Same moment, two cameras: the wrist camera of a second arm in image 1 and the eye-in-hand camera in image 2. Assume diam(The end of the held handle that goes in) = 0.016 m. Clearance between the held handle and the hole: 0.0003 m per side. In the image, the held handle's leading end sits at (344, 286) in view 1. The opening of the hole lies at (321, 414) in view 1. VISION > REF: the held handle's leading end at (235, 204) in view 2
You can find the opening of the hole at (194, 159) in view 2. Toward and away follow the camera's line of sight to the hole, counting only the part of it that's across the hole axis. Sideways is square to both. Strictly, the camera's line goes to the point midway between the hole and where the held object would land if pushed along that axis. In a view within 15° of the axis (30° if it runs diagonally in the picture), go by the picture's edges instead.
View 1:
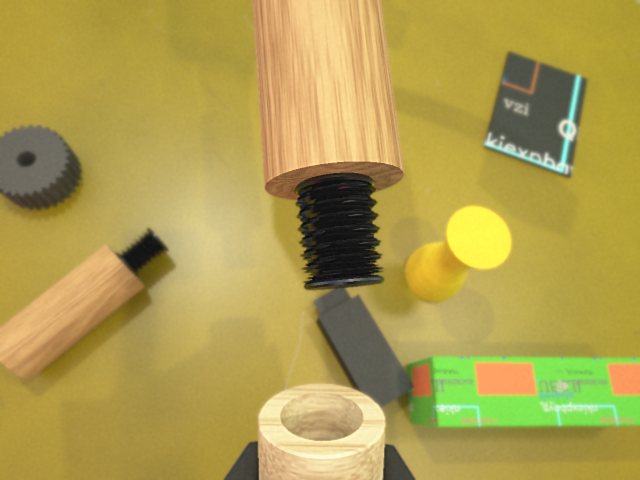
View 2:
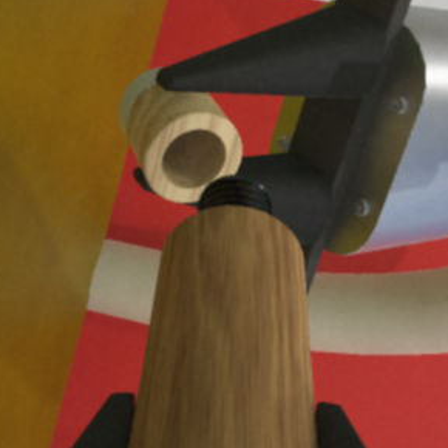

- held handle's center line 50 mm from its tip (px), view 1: (320, 40)
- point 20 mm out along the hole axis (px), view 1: (323, 320)
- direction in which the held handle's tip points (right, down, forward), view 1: [0.09, 0.98, -0.15]
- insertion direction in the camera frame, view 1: [-0.01, 0.98, 0.21]
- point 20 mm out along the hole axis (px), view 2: (221, 202)
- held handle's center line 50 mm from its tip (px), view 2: (225, 395)
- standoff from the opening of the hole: 26.8 mm
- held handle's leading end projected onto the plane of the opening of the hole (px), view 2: (197, 145)
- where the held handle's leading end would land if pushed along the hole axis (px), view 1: (341, 414)
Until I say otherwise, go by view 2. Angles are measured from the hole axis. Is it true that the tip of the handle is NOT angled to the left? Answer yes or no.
yes
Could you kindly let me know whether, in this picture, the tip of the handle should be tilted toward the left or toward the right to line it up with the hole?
The tip should be tilted toward the left.
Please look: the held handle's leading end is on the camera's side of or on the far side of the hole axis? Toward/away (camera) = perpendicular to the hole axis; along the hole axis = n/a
camera's side
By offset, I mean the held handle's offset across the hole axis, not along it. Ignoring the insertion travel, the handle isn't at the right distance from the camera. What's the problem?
It's too close to the camera.
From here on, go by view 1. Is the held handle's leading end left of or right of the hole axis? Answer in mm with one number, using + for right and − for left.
3.8
